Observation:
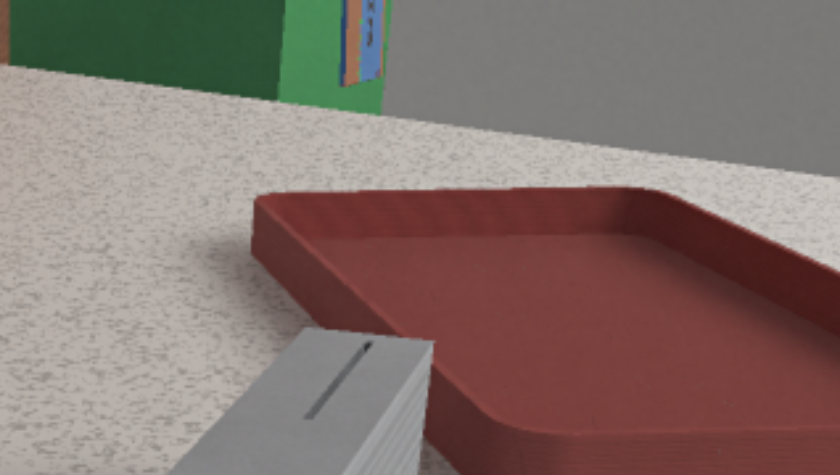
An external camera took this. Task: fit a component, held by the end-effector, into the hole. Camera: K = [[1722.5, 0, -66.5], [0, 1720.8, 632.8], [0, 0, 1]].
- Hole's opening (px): [340, 377]
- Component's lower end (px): [362, 81]
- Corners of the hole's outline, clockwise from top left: [364, 341], [373, 342], [312, 419], [303, 417]
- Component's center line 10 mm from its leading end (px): [364, 22]
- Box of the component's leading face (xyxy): [340, 77, 381, 87]
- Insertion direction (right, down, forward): [0.01, 0.90, 0.43]
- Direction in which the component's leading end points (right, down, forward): [0.05, 0.95, 0.32]
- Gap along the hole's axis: 56 mm
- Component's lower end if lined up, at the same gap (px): [370, 78]
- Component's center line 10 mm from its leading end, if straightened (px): [368, 22]
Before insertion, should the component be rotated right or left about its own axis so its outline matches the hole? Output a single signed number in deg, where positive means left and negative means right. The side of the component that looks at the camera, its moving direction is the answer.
5
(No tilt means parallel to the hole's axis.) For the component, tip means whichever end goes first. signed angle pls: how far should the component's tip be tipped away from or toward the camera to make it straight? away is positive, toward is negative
+6°
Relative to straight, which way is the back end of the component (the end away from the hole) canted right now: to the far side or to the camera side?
Far side
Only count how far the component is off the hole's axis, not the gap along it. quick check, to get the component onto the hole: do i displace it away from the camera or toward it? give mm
away from the camera, 5 mm
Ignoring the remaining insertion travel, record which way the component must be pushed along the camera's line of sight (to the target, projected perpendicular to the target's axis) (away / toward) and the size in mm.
Away, 5 mm
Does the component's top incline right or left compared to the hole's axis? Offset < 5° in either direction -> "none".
none
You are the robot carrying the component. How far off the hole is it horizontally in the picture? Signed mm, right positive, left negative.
-1 mm
